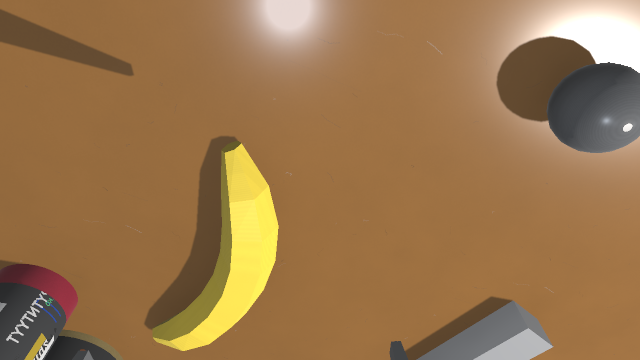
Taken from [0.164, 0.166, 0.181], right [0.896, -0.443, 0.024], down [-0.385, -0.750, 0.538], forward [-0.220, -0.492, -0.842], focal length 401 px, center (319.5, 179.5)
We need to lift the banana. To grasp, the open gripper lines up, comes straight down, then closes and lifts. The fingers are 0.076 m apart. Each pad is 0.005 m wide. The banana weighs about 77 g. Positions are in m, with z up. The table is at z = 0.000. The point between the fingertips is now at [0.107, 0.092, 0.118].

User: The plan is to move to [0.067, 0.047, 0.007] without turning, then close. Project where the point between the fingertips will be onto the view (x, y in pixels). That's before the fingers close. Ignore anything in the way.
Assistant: [253, 238]

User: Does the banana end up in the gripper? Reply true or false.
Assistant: true

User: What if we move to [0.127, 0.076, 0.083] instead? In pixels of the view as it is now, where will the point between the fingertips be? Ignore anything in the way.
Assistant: [332, 266]

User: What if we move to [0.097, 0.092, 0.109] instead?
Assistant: [216, 331]

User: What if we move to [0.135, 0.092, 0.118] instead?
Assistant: [342, 317]

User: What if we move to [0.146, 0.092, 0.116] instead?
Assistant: [386, 294]
